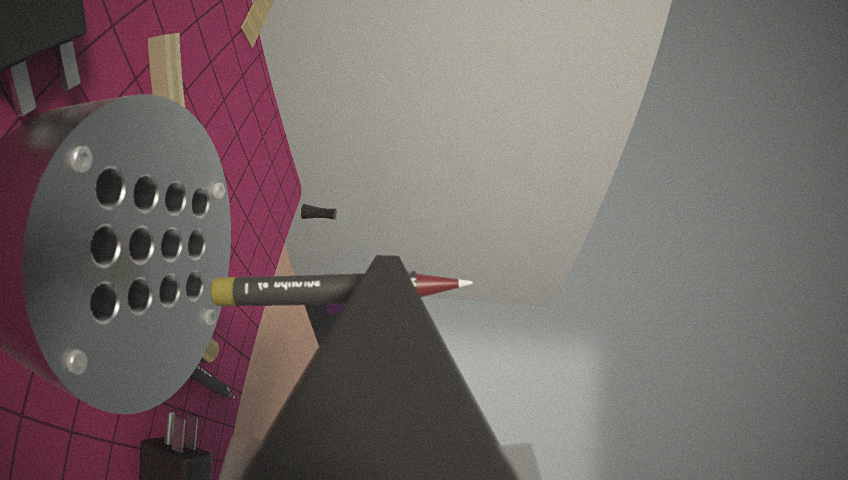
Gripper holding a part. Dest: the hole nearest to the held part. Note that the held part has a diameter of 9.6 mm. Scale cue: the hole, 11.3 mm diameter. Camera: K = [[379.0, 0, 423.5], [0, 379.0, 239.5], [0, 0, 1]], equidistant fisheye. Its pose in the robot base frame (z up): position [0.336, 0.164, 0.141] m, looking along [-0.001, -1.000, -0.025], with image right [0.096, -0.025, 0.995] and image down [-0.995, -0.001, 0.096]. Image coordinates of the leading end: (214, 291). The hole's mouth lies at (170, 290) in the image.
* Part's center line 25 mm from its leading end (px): (283, 290)
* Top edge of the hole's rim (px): (172, 275)
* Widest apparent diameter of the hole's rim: 31 px
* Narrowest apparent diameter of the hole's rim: 18 px
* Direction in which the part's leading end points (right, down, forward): [-0.99, 0.04, -0.13]
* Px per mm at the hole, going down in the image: 2.8
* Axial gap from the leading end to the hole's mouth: 21.2 mm
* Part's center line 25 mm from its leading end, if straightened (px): (280, 302)
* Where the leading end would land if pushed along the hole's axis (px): (168, 282)
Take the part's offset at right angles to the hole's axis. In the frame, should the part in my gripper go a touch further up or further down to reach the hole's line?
down
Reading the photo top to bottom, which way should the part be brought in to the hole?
Toward the bottom
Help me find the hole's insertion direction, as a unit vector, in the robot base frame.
[0.00, 0.00, -1.00]
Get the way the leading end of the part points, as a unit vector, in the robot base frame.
[-0.13, 0.15, -0.98]
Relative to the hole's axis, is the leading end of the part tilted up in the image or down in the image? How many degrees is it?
9° down
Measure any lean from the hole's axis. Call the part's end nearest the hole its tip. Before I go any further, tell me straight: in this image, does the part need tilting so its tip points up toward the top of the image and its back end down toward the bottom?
Yes
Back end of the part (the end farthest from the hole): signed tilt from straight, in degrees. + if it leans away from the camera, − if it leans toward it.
7°
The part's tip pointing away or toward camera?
toward
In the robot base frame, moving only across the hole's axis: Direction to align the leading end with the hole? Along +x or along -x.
-x
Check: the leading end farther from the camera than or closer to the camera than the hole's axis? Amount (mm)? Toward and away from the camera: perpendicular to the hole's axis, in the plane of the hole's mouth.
1.9 mm closer
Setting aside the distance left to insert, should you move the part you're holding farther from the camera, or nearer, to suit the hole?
Farther
